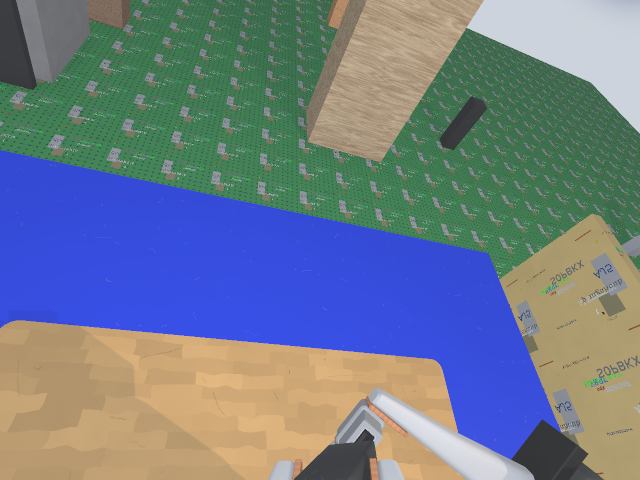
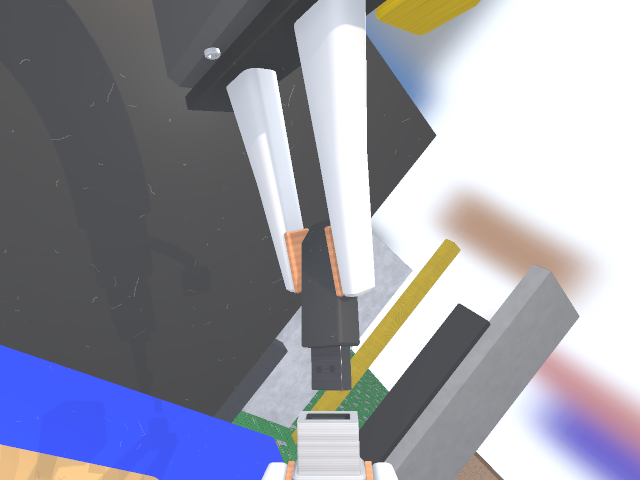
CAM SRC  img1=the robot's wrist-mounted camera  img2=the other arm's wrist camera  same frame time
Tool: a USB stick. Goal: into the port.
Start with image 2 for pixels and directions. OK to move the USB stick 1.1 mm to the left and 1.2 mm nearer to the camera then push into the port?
No. Swing the USB stick's back end 13 deg nearer to the camera, pivoting on its leading end. Roll it 40 deg anticlockwise, as seen from its back end. Then make that move, and guide it straight in.
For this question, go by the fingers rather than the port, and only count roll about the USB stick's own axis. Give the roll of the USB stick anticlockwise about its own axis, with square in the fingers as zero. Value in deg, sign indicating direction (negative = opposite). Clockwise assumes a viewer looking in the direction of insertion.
7
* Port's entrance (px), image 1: [359, 445]
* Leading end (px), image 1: [359, 448]
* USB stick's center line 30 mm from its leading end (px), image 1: [340, 476]
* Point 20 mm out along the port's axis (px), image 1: [359, 471]
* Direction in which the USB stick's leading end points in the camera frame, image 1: [0.28, 0.27, 0.92]
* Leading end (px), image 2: [331, 389]
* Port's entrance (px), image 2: [328, 416]
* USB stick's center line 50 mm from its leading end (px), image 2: [327, 228]
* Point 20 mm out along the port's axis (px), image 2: [326, 343]
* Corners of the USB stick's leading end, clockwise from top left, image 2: [310, 389], [321, 389], [352, 390], [342, 390]
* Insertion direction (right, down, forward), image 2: [0.02, 0.99, -0.12]
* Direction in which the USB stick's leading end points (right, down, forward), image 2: [0.02, 0.94, -0.34]
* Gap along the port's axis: 6.9 mm
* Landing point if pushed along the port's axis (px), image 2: [331, 415]
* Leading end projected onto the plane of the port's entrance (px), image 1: [359, 441]
